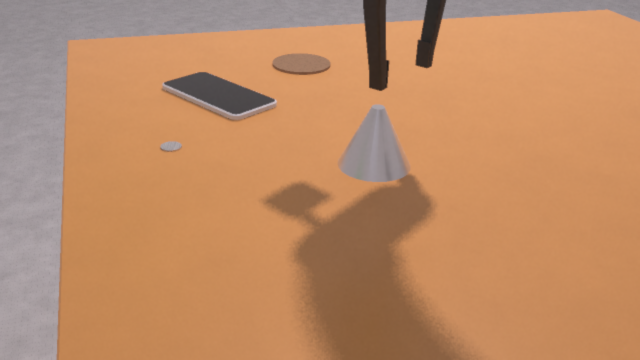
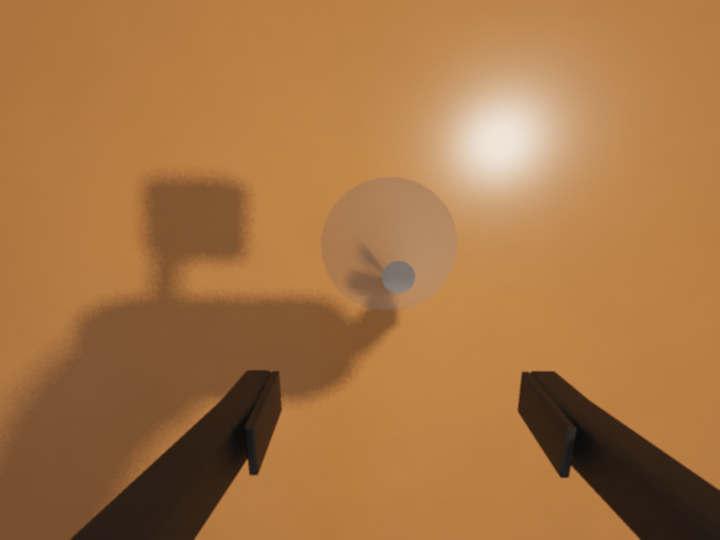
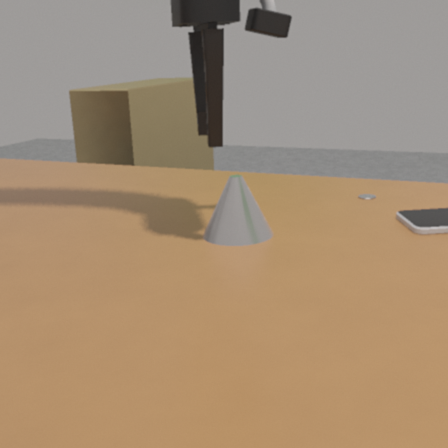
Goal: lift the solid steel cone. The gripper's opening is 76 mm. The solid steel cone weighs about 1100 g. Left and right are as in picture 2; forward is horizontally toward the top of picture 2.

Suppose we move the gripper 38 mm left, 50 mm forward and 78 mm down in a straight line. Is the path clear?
No
